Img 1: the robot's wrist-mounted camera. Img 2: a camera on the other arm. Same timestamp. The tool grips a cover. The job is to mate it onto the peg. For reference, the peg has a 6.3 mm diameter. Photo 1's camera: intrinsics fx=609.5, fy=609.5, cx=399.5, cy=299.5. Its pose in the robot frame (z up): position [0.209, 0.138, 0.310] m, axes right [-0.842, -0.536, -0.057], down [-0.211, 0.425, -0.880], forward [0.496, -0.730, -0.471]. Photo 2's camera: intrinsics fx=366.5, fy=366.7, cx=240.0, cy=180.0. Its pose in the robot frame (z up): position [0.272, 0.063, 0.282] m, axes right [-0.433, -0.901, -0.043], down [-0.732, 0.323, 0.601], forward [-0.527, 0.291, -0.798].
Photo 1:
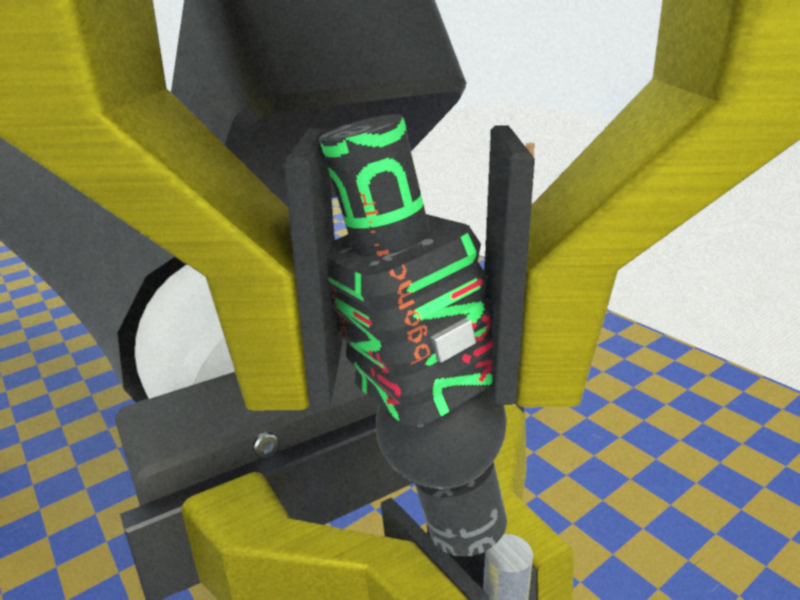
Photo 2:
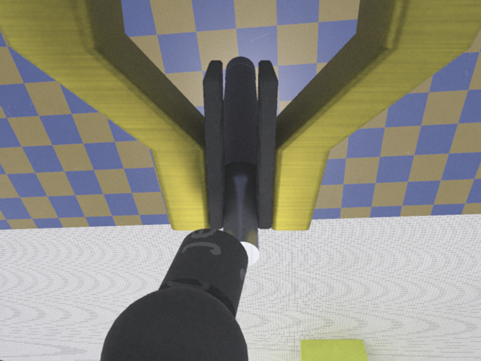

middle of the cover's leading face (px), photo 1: (468, 525)
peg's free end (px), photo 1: (509, 552)
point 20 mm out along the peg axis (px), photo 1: (519, 436)
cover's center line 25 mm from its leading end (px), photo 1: (427, 373)
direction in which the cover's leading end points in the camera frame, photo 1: [0.24, 0.87, 0.42]
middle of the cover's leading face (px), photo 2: (214, 255)
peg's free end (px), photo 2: (240, 255)
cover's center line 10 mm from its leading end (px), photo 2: (195, 306)
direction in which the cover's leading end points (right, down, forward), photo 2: [0.18, -0.48, 0.86]
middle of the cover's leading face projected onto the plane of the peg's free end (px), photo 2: (215, 237)
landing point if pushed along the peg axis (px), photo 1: (467, 544)
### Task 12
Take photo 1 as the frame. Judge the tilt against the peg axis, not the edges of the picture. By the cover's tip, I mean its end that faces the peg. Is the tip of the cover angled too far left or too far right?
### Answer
Too far right
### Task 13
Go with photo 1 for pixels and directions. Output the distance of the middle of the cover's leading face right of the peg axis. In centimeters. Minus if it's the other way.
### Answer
-0.57
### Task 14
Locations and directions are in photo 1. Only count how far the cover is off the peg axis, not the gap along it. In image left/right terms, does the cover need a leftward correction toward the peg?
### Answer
No
